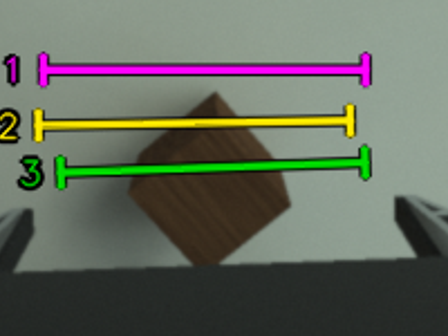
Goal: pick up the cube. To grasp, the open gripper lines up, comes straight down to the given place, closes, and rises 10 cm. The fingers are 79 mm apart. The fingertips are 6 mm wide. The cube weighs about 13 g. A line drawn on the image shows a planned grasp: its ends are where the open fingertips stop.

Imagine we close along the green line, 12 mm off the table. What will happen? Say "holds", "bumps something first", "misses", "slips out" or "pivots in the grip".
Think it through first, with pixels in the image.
Open fingertips: [60, 172] and [365, 162]
Way in: clear.
The fingers overlap it by 16 mm from their tips.
Width at the pads: 37 mm
Once gripped, the pads press on it about 10° from head-on.
Weight: about 13 g
Center of mass: [209, 178], 2 mm horizontally from the middle of where it's gripped
The pads can hold that.
Answer: holds
